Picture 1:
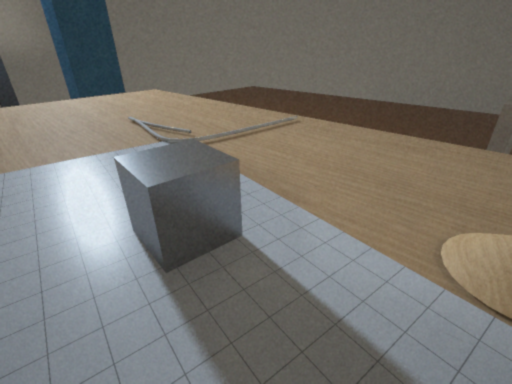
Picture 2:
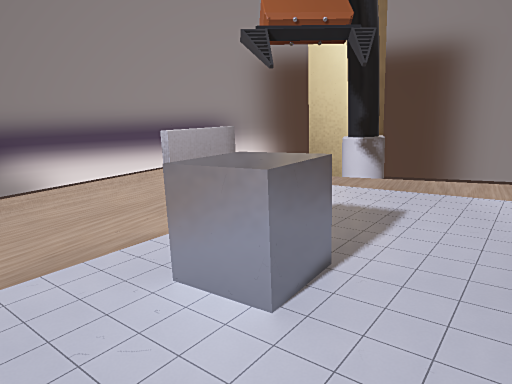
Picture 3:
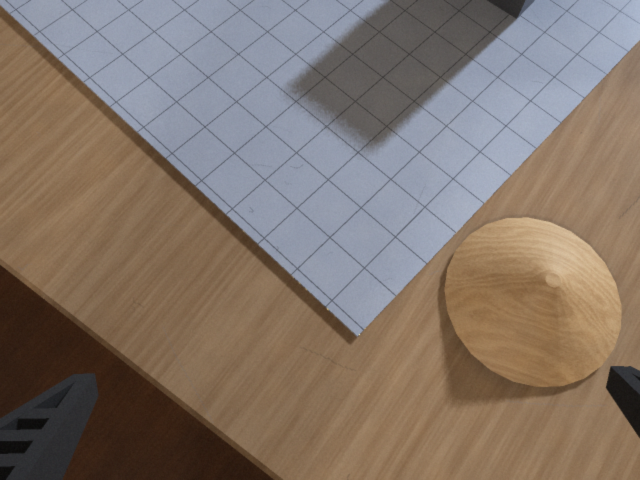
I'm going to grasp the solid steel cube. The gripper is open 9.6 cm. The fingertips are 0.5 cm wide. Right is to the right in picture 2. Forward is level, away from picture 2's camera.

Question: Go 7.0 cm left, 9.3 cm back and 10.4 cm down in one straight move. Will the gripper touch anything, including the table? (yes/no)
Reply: no
